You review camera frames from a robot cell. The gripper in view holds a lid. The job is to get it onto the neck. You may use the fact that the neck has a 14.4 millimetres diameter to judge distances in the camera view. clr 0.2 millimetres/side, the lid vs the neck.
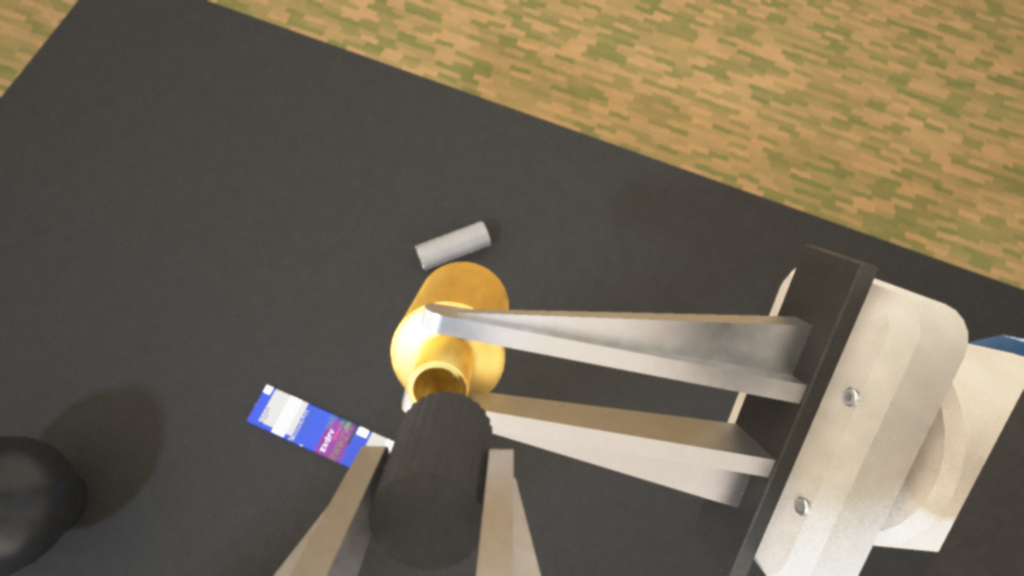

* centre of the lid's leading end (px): (446, 432)
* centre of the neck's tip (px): (437, 390)
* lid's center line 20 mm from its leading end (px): (434, 487)
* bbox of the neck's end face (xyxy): [407, 362, 467, 417]
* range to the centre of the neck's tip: 14.1 cm
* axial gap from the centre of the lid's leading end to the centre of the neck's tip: 8.2 mm
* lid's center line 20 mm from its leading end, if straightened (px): (434, 486)
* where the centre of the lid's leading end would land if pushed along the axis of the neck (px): (451, 414)

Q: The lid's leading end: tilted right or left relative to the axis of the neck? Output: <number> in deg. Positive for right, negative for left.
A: 0

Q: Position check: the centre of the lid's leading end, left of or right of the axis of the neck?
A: right

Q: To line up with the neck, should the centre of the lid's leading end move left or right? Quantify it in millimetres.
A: 4.6 mm left

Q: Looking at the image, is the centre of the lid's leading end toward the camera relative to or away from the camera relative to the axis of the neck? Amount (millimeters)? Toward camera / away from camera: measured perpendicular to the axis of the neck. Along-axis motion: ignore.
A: 5.3 mm away

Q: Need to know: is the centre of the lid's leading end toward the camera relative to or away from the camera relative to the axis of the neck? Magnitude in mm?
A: 5.3 mm away
